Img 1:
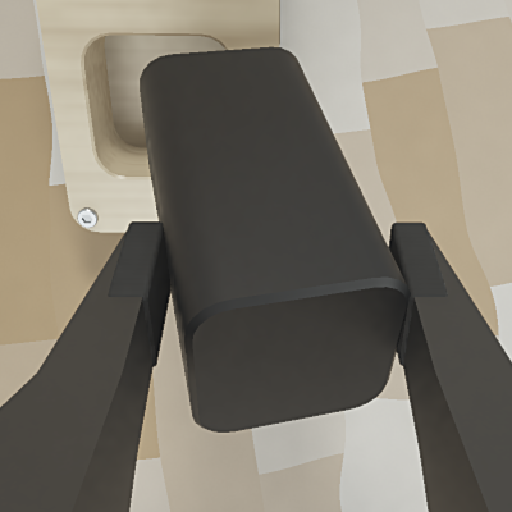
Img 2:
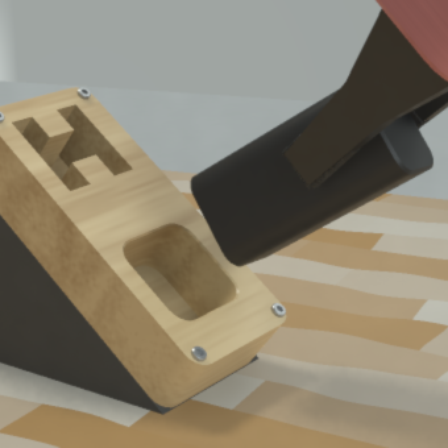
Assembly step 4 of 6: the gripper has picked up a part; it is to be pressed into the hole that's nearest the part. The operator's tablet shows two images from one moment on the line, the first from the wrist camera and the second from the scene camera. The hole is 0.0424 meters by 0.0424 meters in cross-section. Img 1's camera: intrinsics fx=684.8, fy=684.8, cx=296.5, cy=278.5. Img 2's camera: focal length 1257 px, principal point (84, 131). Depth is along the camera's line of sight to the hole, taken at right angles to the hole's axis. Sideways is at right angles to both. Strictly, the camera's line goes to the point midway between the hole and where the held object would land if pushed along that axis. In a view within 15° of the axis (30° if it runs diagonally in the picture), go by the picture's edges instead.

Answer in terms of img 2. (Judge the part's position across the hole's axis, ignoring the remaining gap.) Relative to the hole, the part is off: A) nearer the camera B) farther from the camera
B
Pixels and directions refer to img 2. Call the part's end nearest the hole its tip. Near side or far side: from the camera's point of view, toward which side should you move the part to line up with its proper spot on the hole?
Near side
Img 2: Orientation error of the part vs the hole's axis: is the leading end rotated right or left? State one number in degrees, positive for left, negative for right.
21
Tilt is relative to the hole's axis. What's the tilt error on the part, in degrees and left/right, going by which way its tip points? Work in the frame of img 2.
21° left
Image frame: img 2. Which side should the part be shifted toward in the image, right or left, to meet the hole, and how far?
Left, 2.5 mm
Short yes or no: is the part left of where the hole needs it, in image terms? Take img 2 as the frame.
No
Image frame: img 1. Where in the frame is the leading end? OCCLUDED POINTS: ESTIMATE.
(222, 119)
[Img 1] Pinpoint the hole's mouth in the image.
(161, 110)
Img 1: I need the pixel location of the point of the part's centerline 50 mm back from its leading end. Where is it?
(262, 248)
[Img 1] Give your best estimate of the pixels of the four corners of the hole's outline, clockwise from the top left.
(79, 35), (230, 36), (235, 178), (98, 177)
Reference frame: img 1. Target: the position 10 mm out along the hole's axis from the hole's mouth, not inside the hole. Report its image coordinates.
(156, 120)
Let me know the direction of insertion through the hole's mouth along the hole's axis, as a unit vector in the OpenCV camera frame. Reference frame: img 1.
[-0.03, -0.50, 0.87]
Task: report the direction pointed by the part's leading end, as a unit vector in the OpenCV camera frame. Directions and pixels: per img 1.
[-0.25, -0.72, 0.65]
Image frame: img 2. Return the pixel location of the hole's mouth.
(181, 270)
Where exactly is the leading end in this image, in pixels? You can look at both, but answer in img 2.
(228, 218)
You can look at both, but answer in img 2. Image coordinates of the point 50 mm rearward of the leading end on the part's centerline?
(327, 162)
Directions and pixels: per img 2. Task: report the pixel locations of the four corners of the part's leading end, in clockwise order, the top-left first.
(185, 181), (227, 172), (269, 253), (230, 268)
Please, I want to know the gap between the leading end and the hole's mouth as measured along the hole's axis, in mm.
21.3 mm
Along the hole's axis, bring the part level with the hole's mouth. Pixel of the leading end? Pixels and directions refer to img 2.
(203, 250)
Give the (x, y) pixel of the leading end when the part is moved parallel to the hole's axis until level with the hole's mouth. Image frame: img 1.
(227, 98)
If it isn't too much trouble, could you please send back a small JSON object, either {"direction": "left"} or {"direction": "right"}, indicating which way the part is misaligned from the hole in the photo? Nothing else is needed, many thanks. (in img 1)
{"direction": "right"}
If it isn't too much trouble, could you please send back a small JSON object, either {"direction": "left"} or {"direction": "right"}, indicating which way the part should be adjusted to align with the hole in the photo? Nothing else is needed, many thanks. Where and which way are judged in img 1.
{"direction": "left"}
